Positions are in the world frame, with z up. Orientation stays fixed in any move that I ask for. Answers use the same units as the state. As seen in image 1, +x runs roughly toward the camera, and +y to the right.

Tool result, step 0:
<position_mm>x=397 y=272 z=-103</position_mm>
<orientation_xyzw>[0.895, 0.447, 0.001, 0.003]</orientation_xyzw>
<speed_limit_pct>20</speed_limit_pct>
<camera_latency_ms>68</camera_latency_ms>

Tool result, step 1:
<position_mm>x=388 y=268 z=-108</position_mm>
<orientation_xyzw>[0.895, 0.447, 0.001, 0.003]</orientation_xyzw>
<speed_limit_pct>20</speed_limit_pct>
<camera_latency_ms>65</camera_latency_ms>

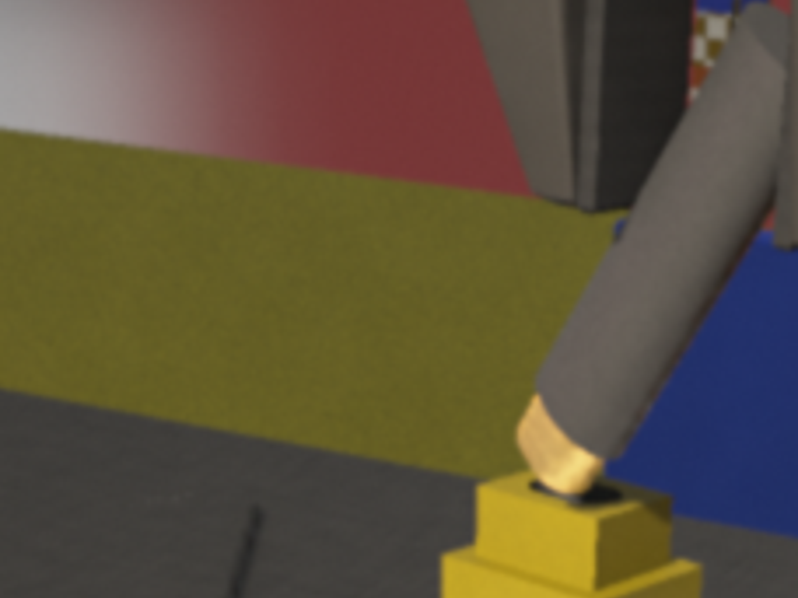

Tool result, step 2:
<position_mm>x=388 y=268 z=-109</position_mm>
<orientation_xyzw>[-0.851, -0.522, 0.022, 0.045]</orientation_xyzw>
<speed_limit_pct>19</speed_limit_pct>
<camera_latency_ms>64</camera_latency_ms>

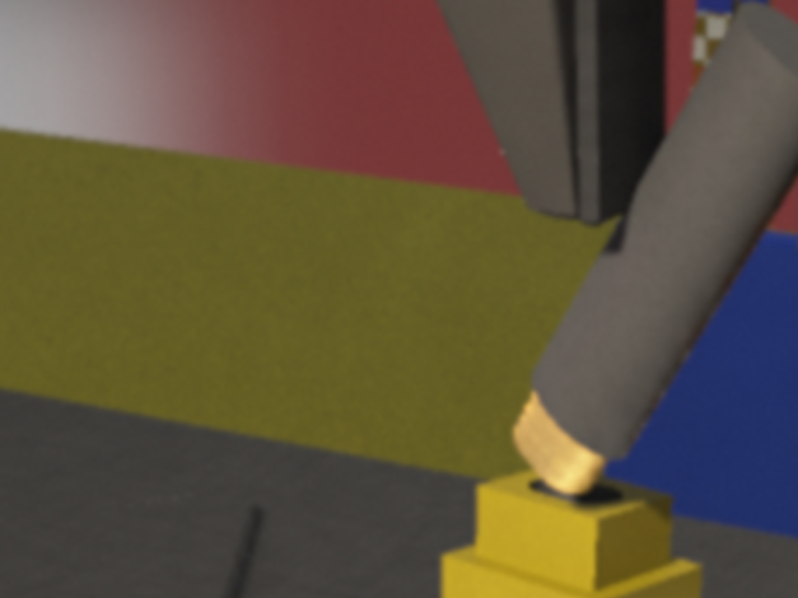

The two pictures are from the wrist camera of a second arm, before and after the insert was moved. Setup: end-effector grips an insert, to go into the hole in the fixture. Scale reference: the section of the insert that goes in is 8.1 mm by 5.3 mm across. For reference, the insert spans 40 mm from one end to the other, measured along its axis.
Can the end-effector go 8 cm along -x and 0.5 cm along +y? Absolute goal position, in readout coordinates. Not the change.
x=308 y=273 z=-109
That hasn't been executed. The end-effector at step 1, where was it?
x=388 y=268 z=-108
